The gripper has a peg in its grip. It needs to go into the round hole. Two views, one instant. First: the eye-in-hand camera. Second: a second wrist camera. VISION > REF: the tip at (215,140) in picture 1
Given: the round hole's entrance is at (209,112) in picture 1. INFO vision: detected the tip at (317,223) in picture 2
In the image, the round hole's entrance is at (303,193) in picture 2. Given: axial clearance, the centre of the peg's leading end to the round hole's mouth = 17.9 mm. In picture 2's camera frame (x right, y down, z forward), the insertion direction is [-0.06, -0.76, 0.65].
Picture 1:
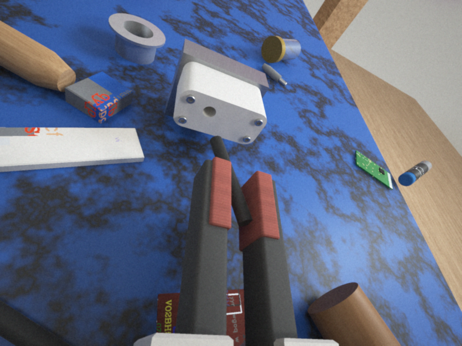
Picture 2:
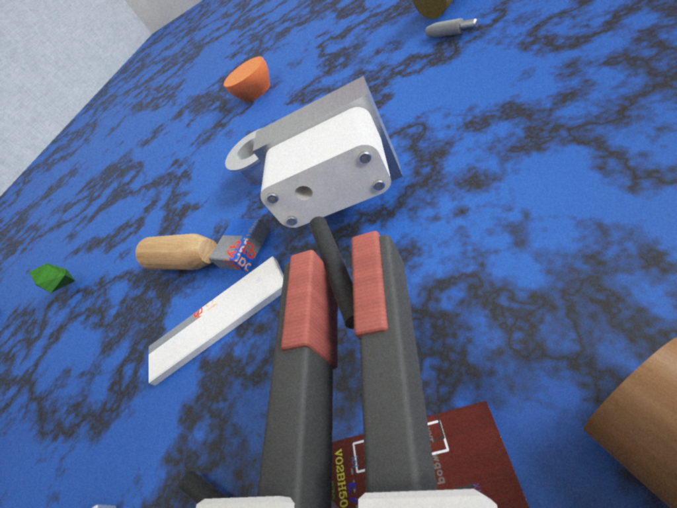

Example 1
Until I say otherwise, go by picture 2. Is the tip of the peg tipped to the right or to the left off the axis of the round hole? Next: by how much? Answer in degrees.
Left, 12°
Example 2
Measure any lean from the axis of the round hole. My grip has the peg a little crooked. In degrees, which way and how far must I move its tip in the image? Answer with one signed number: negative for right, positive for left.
-12°
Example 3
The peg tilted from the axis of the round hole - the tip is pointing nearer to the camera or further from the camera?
Further
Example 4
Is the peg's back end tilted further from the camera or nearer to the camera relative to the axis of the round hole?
Nearer
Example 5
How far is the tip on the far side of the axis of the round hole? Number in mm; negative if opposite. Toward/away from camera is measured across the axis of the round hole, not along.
+0.4
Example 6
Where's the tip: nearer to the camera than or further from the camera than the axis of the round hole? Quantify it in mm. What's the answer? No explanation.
Further, 0.4 mm
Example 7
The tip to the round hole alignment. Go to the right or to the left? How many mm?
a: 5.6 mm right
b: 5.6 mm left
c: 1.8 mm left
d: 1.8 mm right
b
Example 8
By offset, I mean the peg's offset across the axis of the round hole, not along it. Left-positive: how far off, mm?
-5.6 mm
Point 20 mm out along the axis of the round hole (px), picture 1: (209,136)
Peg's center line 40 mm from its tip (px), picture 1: (239,205)
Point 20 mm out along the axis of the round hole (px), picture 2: (303,226)
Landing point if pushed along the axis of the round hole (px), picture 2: (317,193)
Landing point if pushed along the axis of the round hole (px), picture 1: (215,118)
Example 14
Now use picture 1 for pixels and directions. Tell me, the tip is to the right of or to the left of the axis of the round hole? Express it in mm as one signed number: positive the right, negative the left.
+3.2
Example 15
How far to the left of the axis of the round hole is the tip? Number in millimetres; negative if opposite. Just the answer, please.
-3.2
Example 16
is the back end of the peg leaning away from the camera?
yes
